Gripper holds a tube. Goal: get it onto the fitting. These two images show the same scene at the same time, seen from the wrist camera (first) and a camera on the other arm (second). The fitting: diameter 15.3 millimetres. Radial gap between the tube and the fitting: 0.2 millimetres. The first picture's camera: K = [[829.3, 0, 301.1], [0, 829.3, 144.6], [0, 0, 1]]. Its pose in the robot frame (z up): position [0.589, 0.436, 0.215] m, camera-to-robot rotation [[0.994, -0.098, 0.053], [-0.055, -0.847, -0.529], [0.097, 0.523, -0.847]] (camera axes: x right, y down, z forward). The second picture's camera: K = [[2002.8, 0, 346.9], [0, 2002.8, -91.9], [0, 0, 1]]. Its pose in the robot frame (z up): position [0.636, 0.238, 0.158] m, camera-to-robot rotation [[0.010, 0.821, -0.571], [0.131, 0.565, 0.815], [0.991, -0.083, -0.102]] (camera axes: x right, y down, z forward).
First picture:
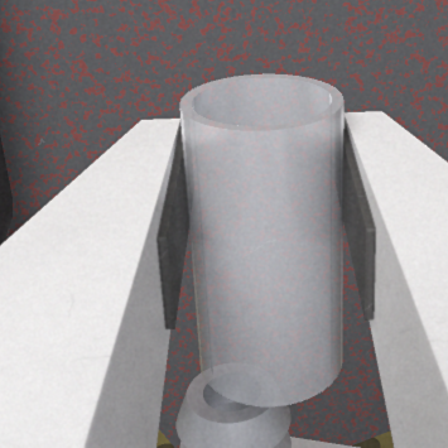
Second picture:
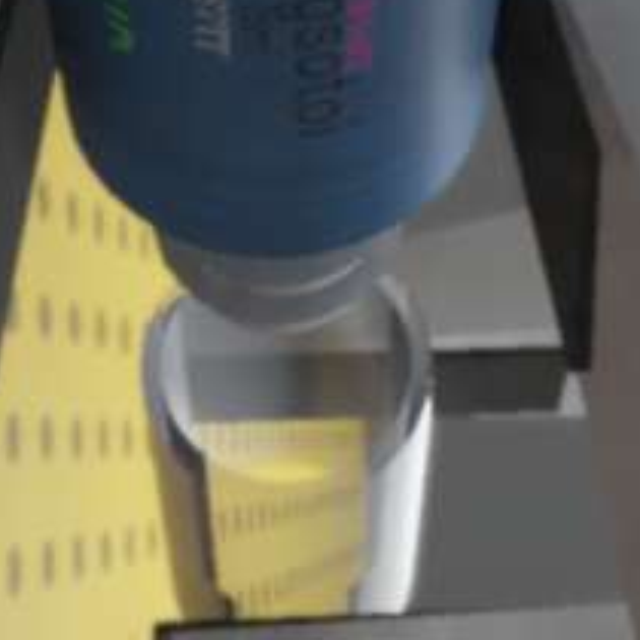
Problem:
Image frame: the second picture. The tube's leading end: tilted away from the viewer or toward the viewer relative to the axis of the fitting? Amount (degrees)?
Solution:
0°
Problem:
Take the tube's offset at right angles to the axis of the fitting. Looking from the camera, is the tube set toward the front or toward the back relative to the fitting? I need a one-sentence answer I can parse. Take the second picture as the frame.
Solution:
It is set toward the front.
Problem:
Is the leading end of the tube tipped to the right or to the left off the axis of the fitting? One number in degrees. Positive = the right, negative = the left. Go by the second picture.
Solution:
0
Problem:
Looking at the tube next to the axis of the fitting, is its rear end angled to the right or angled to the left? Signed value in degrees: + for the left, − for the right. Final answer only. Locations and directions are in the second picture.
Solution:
0
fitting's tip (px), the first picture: (232, 391)
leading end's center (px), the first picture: (271, 359)
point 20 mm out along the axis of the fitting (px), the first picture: (224, 260)
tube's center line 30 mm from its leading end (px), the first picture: (263, 146)
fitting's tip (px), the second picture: (279, 245)
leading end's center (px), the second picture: (286, 360)
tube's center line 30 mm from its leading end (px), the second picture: (289, 535)
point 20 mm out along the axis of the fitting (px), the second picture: (282, 382)
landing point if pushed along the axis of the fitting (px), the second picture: (285, 324)
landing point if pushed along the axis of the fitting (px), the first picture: (272, 390)
